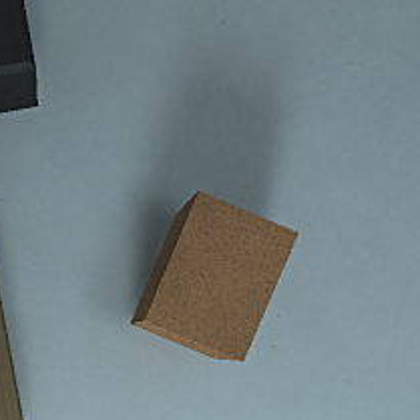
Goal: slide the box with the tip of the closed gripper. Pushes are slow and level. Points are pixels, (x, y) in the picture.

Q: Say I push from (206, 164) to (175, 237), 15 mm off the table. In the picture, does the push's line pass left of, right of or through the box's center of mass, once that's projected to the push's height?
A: Left of it

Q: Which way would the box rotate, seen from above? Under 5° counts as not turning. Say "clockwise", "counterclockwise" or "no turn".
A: counterclockwise
